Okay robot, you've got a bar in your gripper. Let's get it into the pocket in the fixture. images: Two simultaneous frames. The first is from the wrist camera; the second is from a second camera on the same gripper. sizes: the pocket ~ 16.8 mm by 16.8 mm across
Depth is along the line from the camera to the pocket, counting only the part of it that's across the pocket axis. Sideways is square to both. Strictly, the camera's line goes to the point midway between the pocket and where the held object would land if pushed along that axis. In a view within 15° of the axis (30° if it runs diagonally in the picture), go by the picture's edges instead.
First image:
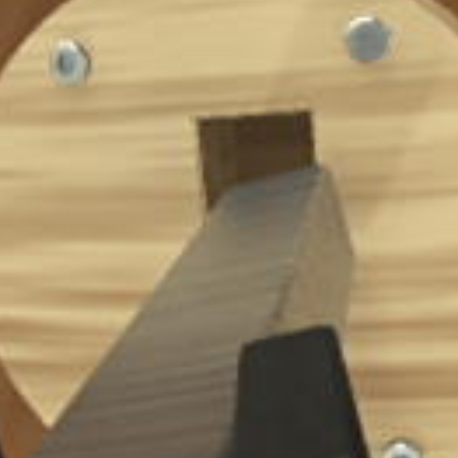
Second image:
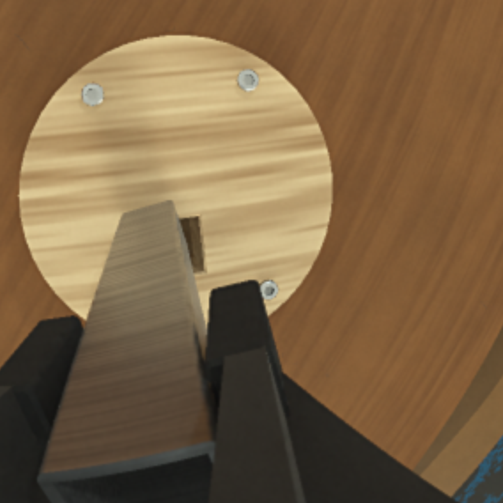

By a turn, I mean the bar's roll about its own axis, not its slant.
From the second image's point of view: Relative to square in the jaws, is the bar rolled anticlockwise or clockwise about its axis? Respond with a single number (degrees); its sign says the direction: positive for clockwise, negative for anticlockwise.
-1

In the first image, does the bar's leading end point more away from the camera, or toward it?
Away
